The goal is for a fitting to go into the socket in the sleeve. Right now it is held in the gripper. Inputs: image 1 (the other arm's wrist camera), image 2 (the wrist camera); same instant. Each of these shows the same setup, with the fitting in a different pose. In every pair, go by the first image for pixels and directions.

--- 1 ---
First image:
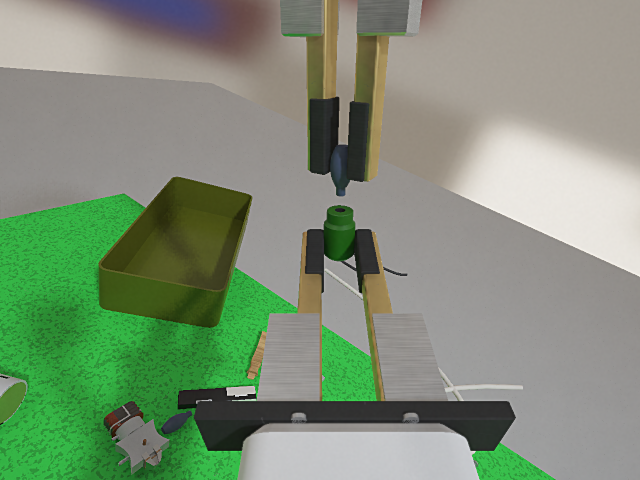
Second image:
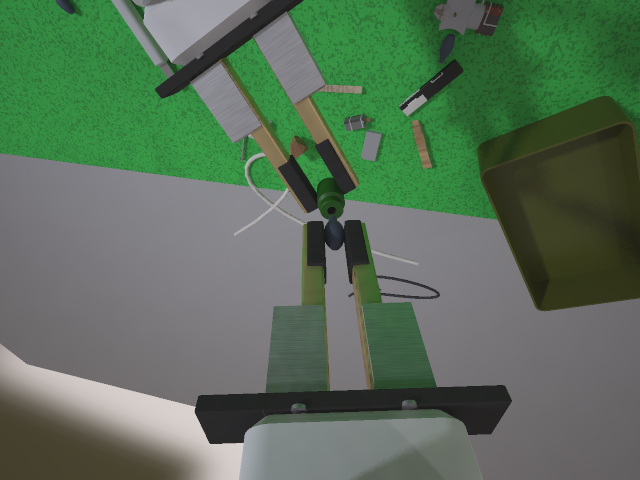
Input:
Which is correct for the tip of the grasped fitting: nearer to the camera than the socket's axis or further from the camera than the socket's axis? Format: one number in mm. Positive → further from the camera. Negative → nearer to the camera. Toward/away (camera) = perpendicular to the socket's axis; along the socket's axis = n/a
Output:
0.0
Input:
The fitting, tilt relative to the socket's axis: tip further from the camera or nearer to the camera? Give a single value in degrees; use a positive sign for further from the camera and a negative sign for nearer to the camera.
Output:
0
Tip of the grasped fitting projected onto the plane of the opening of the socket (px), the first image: (340, 210)

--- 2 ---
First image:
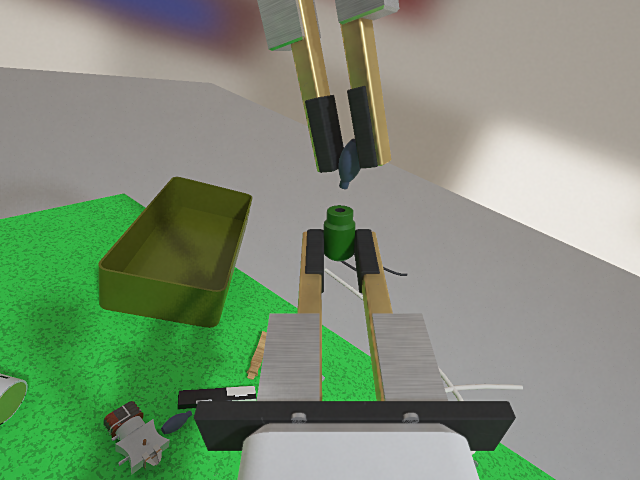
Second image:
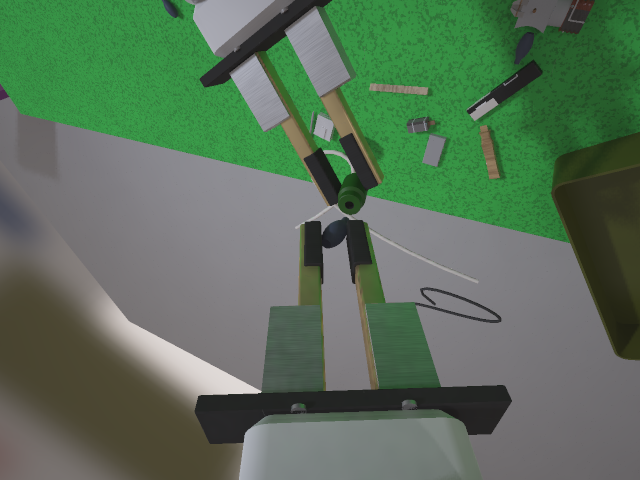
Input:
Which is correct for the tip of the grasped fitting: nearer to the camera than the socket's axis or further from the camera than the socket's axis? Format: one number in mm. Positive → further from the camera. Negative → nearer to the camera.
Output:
2.7
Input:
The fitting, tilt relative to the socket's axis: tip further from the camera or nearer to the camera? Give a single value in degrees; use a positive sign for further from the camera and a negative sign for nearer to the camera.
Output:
8
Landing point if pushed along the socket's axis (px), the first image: (342, 208)

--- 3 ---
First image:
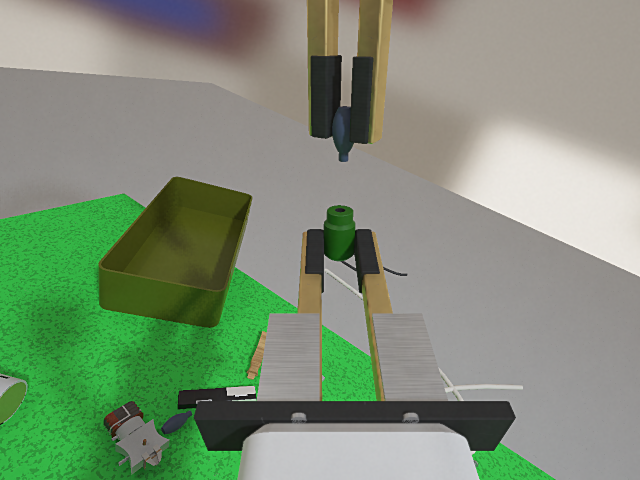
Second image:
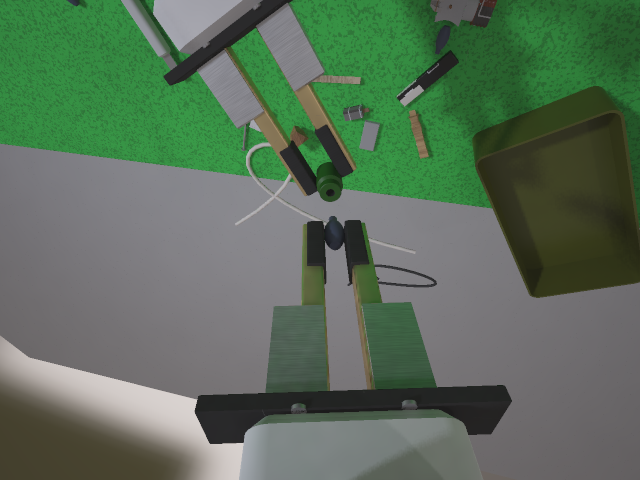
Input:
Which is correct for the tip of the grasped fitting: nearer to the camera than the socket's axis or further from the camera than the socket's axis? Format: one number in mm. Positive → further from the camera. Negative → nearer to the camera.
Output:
1.6
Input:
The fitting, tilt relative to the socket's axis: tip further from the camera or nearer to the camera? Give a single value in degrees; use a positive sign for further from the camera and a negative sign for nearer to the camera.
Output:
2
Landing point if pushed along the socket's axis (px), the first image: (341, 208)

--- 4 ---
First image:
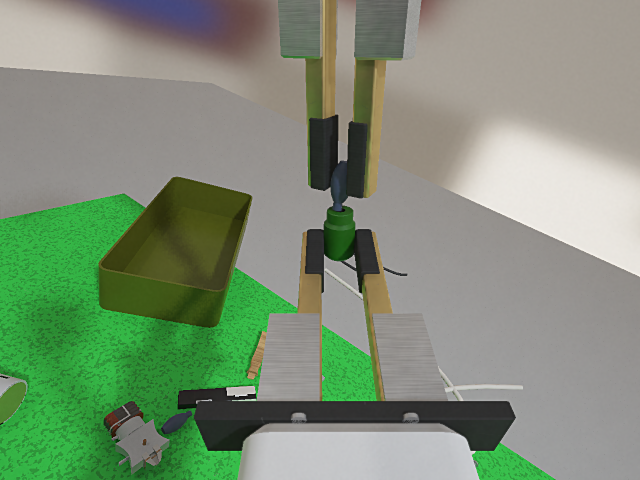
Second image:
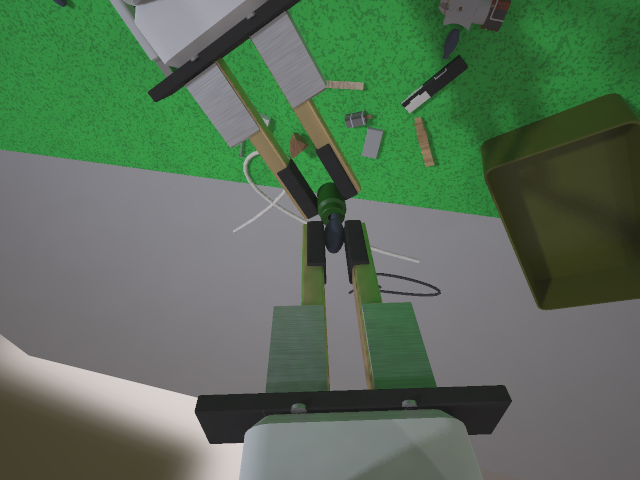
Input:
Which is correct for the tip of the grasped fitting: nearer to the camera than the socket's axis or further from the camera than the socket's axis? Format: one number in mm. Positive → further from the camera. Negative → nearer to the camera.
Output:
-1.0
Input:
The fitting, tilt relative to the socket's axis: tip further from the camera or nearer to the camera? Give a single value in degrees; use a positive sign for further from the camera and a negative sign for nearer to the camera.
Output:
-7
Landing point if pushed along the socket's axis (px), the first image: (336, 210)
